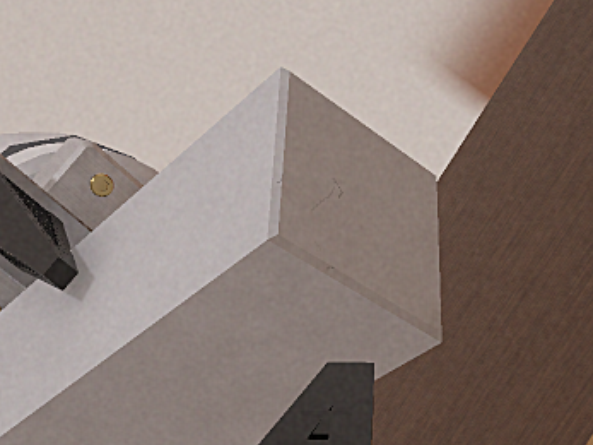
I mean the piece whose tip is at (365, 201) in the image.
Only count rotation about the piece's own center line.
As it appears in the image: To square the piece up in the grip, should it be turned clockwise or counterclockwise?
clockwise
